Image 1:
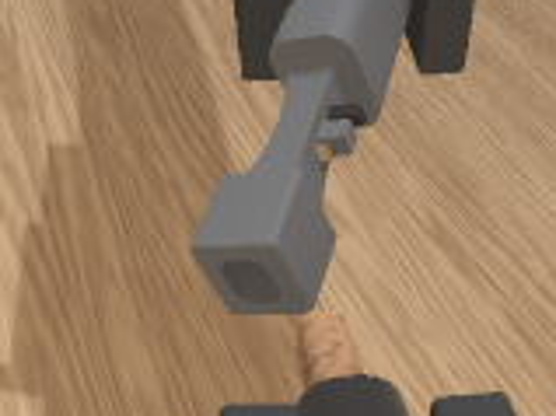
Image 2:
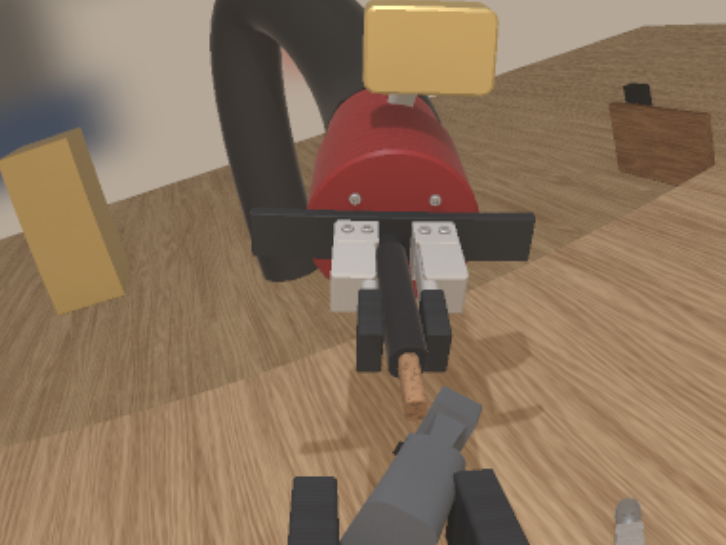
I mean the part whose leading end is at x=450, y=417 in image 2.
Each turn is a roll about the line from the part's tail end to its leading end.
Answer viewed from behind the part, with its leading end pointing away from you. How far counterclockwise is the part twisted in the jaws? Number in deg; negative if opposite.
-26
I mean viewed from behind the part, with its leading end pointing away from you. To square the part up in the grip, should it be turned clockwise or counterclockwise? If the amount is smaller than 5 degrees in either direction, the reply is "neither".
counterclockwise
